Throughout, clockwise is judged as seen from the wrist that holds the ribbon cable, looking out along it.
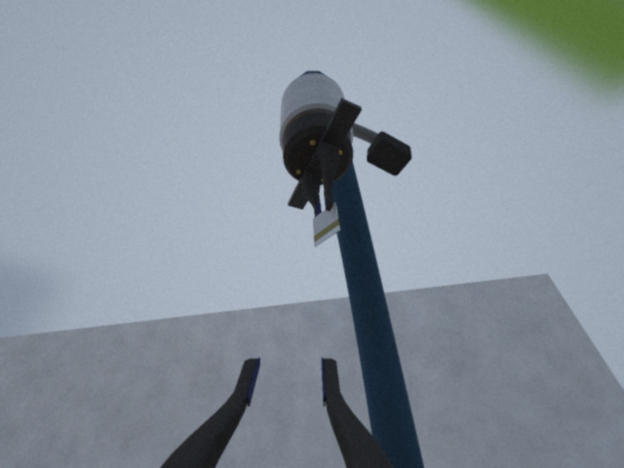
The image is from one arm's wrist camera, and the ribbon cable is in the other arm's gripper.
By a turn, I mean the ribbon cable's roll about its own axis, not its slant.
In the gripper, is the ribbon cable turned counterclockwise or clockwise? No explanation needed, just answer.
counterclockwise
